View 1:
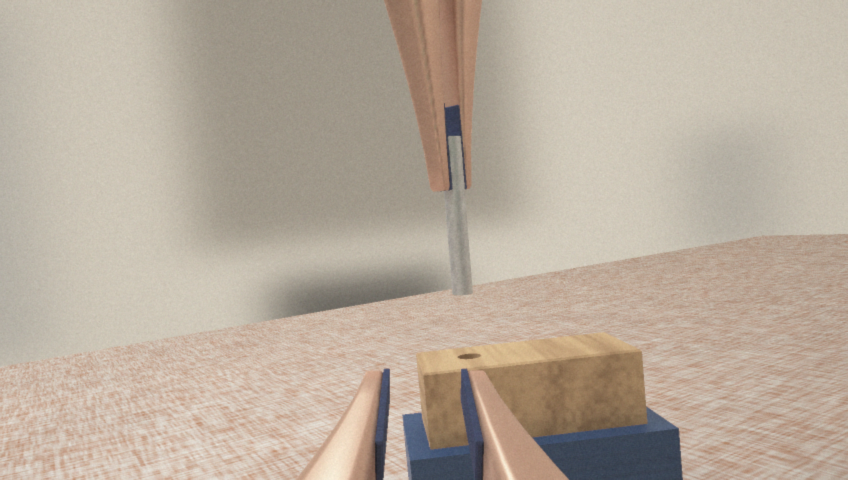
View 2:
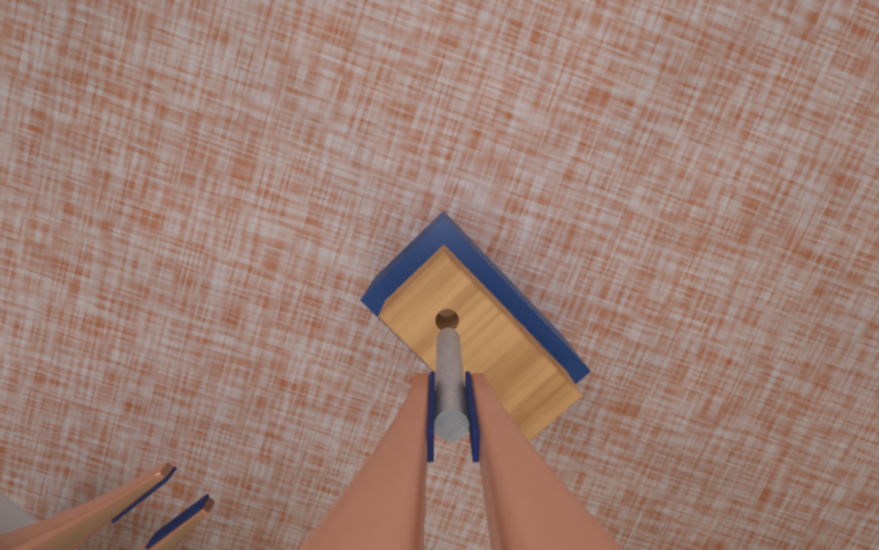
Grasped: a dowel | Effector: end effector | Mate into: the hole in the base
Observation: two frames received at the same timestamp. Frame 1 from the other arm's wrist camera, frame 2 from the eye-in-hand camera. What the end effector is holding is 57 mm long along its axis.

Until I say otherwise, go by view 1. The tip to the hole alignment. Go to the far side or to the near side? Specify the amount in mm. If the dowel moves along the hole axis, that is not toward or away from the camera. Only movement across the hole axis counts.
Near side, 0.2 mm
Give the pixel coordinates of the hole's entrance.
(469, 356)
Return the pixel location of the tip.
(462, 293)
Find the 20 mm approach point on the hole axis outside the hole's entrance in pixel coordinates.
(464, 302)
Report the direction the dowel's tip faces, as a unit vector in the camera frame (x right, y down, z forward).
[0.08, 0.99, 0.07]
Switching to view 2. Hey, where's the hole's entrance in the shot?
(447, 320)
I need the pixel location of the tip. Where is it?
(448, 338)
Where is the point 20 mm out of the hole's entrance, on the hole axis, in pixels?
(448, 337)
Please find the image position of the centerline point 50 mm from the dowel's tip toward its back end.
(451, 411)
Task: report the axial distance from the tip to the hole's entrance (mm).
23.1 mm
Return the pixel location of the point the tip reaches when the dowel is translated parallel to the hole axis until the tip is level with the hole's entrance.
(447, 319)
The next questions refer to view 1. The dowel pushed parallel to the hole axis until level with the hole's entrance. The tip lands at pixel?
(468, 356)
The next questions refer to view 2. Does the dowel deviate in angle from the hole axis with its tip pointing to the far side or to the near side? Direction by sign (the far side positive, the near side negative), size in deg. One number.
-1
